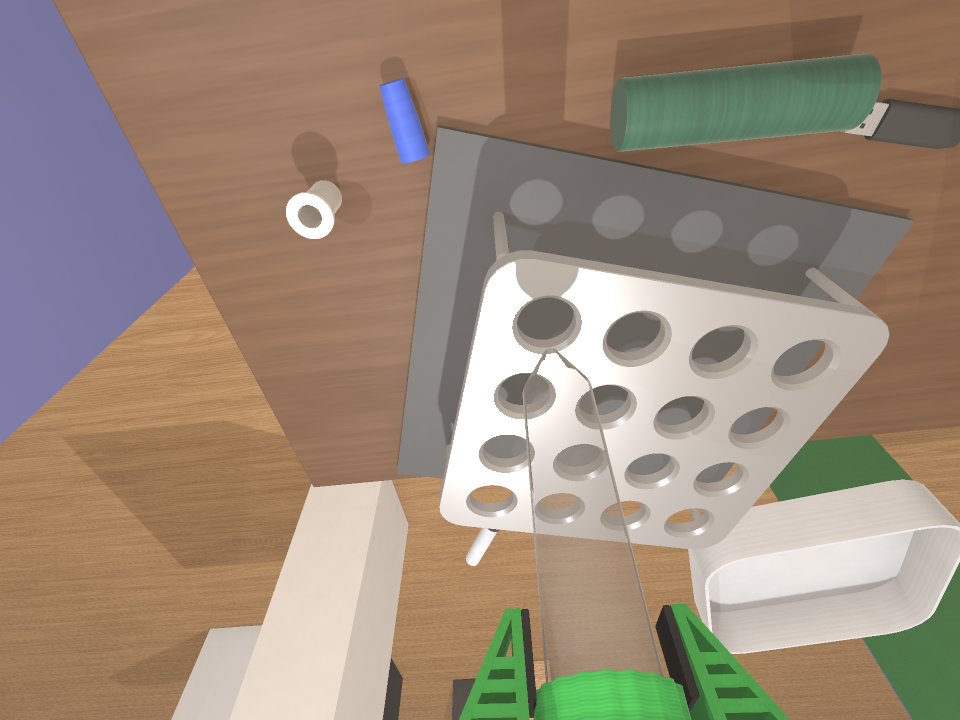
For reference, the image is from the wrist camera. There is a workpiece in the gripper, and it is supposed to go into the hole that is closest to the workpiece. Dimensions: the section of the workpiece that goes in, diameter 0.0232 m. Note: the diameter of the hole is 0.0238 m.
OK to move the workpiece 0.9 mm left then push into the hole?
Not yet. That move goes the wrong way. Tilt the workpiece's rear end 3° closer to the camera, pivoting on its tip. Move the workpiece 0.9 mm right. Then push it straight in.

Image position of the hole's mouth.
[546, 326]

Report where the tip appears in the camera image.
[550, 354]

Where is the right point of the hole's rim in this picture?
[576, 319]

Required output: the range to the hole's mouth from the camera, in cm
19.2 cm

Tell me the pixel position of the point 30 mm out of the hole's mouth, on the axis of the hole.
[557, 372]

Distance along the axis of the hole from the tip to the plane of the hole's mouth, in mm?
18.4 mm

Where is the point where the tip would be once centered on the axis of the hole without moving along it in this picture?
[552, 353]

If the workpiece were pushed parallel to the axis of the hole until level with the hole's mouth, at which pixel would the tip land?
[544, 327]
